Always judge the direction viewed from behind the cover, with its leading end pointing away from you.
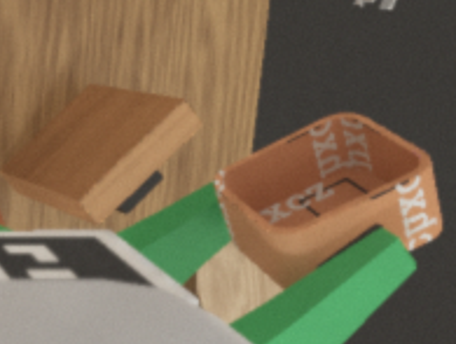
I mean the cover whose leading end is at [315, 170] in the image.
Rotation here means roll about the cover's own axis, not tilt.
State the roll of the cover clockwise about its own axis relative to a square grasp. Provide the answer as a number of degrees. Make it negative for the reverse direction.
-1.7
